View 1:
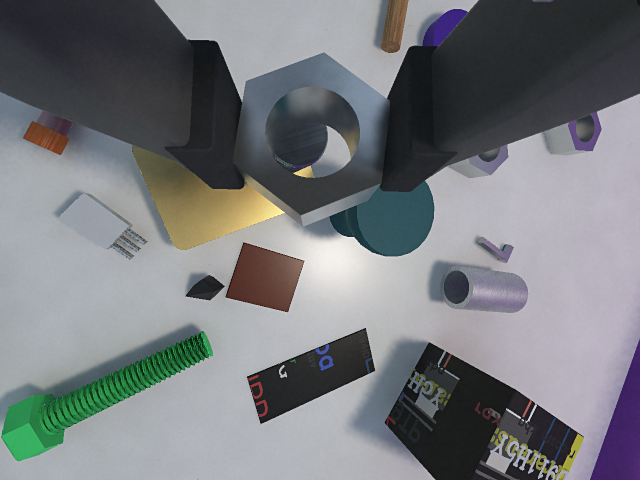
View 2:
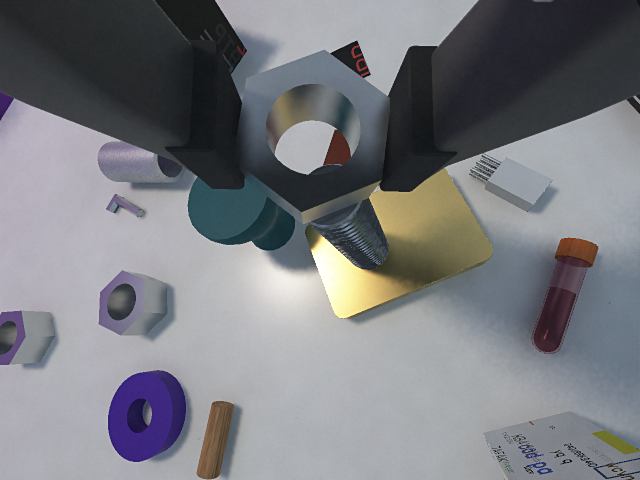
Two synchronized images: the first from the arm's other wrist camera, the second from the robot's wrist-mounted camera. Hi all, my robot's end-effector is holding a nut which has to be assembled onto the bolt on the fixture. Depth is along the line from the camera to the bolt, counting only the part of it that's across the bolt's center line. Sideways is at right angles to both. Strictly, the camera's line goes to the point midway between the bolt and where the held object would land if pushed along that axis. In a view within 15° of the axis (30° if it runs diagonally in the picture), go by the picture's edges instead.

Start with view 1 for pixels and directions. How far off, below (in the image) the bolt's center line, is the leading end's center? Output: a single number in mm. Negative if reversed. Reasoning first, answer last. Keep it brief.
Leading end at [312, 159], bolt at [297, 132]
Gap along the axis ≈ 8.0 mm
Pushed straight on, it lands at [304, 163]
Its miss has a component of 29.7 px down in the image
Scale that way ≈ 2.97 px/mm
Offset = 29.7 / 2.97 = 10.0 mm
So: 10.0
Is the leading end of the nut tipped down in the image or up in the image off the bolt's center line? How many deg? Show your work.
Leading end at [312, 159]
20 mm back along its center line: [312, 132]
If it were straight, that would be at [337, 146]
The difference has a component of 13.7 px up in the image
At about 3.9 px/mm, that's 13.7 / 3.9 = 3.5 mm
Its back end leans asin(3.5 / 20) = 10° that way, so its leading end points down in the image
So: 10° down
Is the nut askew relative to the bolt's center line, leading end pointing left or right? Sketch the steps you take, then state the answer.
Leading end at [312, 159]
20 mm back along its center line: [312, 132]
If it were straight, that would be at [337, 146]
The difference has a component of 23.0 px left
At about 3.56 px/mm, that's 23.0 / 3.56 = 6.5 mm
Its back end leans asin(6.5 / 20) = 19° that way, so its leading end points right
So: right
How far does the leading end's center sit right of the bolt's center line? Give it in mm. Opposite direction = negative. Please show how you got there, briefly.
Leading end at [312, 159], bolt at [297, 132]
Gap along the axis ≈ 8.0 mm
Pushed straight on, it lands at [304, 163]
Its miss has a component of 7.4 px right
Scale that way ≈ 2.8 px/mm
Offset = 7.4 / 2.8 = 2.6 mm
So: 2.6
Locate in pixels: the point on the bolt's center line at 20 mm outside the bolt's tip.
[317, 115]
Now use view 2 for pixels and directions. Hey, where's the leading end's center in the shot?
[312, 157]
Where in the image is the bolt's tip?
[328, 194]
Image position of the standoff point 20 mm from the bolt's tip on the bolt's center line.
[308, 166]
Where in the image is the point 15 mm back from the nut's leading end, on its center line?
[313, 137]
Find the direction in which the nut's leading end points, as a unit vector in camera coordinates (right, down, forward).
[-0.03, 0.10, 0.99]
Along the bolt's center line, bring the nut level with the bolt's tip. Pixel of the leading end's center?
[320, 168]
